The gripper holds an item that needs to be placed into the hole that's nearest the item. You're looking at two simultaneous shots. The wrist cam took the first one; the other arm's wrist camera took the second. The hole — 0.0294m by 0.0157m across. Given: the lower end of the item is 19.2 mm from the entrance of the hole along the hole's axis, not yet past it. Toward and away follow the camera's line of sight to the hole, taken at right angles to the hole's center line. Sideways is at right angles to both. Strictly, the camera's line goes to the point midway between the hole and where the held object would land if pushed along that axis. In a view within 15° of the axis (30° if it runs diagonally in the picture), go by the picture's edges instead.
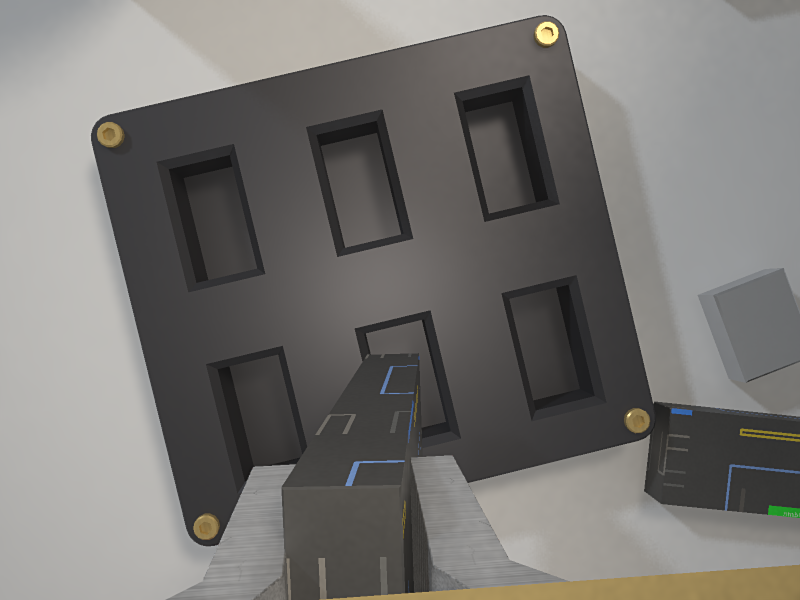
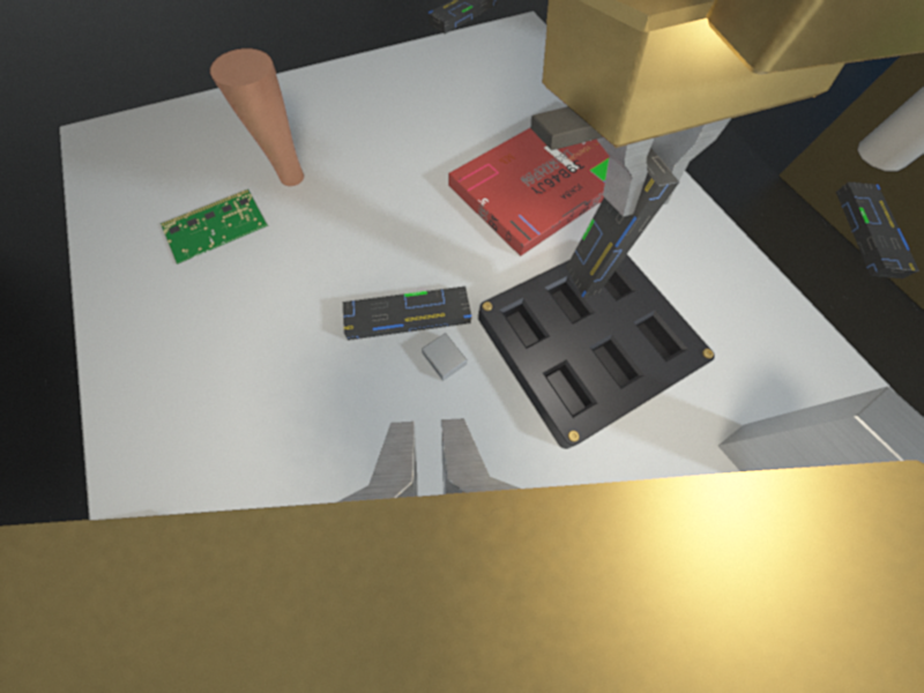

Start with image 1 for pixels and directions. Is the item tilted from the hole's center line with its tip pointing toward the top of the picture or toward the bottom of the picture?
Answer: up
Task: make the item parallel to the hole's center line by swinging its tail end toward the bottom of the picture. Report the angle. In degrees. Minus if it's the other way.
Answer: -3
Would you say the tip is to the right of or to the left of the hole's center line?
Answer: left
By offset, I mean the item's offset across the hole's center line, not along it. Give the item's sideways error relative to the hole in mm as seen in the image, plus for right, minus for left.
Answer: -3.6 mm
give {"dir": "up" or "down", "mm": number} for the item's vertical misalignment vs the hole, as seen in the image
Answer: {"dir": "down", "mm": 3.3}
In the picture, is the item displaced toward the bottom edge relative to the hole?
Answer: Yes
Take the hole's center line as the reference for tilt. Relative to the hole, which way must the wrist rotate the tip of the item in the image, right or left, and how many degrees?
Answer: Left, 4 degrees
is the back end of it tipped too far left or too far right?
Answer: left
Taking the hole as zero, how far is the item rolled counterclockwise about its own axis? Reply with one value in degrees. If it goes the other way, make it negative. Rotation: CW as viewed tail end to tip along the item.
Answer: -11
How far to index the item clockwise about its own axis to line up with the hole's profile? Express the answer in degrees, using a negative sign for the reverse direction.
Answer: -11
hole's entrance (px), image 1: [407, 383]
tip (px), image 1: [395, 409]
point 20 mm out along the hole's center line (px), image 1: [411, 395]
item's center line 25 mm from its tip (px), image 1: [388, 439]
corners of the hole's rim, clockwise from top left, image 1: [363, 334], [424, 319], [451, 432], [391, 447]
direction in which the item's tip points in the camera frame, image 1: [0.05, -0.07, 1.00]
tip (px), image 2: [581, 280]
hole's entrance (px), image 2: [569, 299]
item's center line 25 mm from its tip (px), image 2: [597, 255]
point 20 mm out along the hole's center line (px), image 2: [578, 284]
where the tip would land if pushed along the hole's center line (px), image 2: [572, 294]
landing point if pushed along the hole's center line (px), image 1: [393, 397]
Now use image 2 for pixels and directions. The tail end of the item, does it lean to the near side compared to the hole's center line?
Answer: no
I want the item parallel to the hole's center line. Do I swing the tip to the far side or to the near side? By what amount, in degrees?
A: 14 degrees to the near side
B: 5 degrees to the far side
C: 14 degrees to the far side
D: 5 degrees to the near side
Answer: B
